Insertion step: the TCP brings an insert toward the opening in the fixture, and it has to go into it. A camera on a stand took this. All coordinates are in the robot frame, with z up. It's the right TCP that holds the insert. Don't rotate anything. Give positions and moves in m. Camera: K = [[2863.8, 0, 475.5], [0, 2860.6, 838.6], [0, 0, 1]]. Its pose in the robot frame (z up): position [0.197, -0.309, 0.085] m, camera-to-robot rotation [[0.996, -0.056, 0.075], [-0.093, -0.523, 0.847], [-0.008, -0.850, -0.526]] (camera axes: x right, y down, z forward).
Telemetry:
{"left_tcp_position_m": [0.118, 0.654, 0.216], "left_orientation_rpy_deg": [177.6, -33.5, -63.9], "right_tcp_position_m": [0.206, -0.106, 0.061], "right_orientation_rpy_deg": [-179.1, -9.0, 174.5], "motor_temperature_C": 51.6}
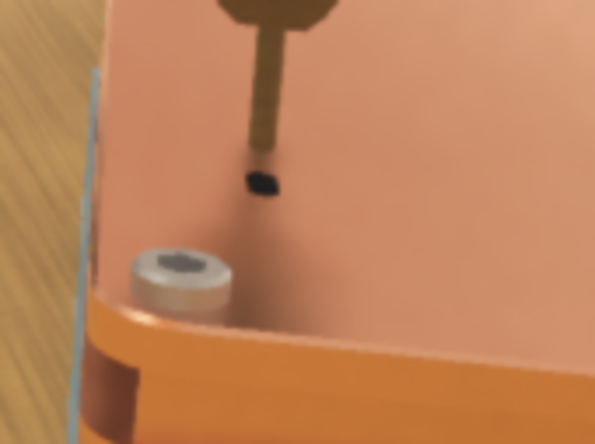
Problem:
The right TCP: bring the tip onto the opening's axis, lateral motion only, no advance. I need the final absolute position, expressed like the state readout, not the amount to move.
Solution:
[0.206, -0.115, 0.061]
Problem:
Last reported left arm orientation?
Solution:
[177.6, -33.5, -63.9]
